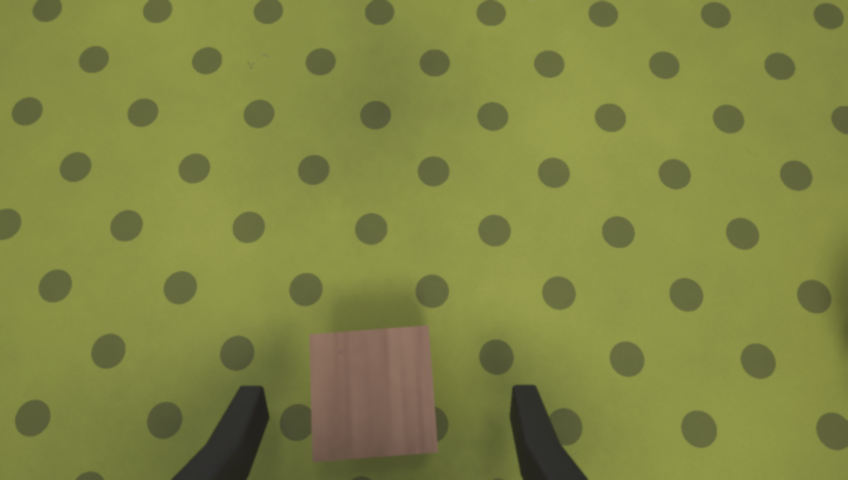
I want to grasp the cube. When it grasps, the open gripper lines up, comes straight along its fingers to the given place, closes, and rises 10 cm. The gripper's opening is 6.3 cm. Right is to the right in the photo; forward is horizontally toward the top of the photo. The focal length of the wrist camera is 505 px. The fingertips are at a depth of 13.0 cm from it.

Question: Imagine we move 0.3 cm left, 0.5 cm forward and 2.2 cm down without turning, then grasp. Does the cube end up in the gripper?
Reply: Yes
